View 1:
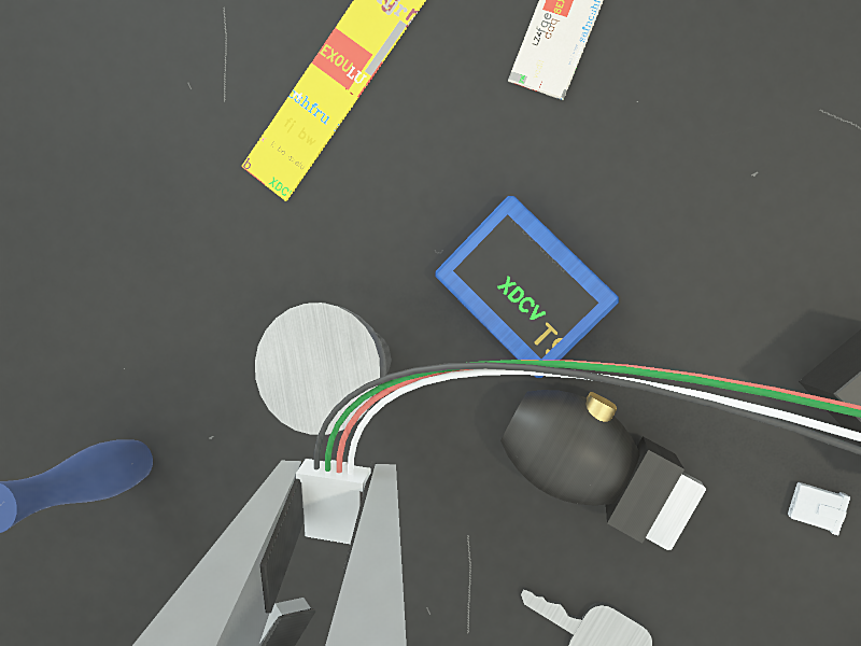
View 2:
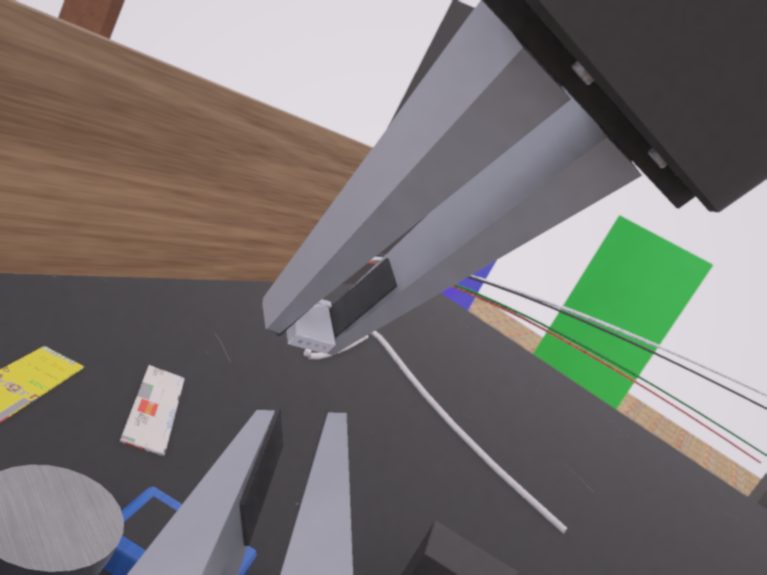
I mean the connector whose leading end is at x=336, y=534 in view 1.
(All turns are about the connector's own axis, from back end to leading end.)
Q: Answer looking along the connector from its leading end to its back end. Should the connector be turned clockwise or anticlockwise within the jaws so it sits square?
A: Clockwise
